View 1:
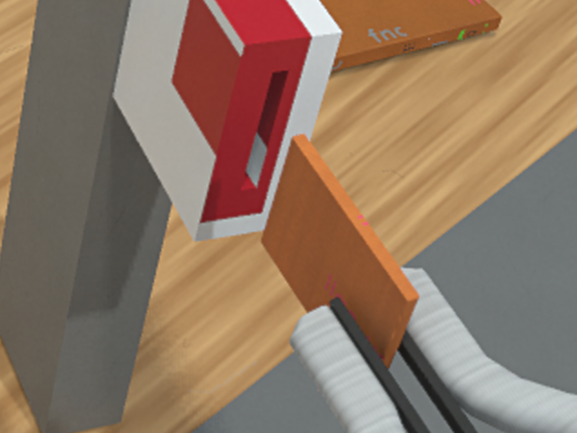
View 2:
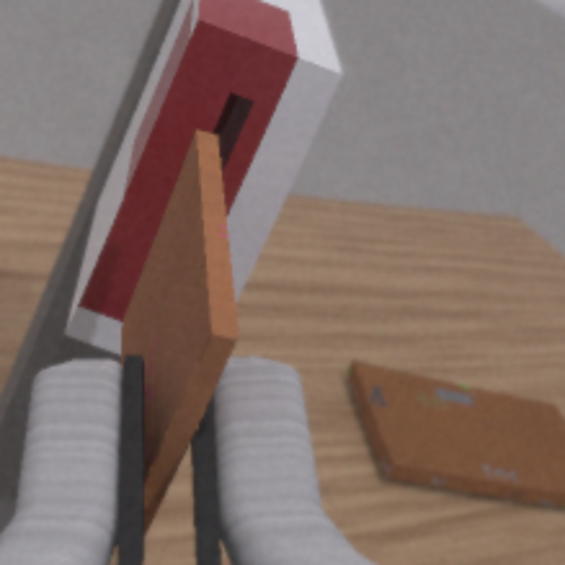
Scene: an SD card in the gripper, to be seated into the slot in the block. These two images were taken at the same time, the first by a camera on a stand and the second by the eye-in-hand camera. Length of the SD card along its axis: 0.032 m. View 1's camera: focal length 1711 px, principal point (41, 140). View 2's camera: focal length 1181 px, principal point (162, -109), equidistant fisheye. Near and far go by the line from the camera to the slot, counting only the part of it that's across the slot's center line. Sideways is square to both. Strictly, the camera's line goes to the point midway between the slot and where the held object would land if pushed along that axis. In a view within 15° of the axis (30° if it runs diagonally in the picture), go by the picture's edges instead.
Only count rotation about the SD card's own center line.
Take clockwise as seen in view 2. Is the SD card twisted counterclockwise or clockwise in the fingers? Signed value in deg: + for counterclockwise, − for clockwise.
-19

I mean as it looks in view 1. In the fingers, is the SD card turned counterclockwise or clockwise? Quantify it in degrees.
Clockwise, 19°

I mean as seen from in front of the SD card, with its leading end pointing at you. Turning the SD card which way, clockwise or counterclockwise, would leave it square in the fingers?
Clockwise

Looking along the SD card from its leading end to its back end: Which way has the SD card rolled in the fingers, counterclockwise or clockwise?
Counterclockwise
